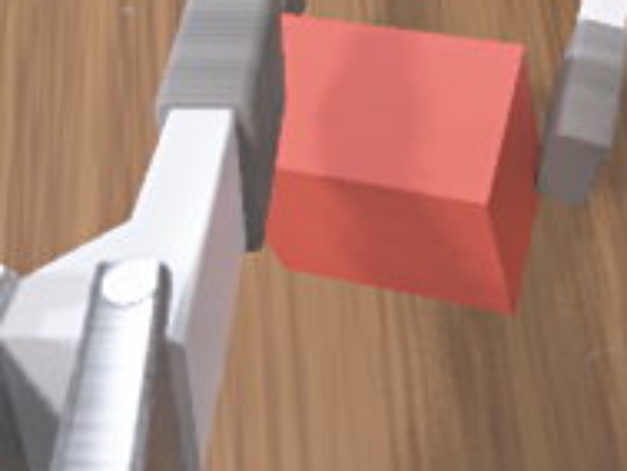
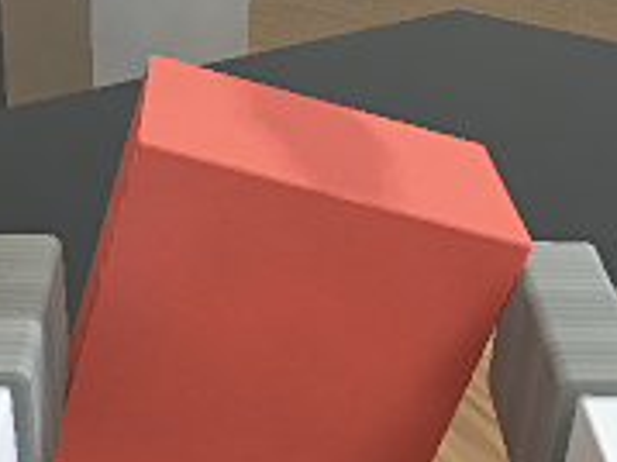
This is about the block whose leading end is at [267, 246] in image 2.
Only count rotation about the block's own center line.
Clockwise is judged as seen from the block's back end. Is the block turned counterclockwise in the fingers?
no
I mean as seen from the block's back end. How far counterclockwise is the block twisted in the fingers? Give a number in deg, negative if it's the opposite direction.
-16
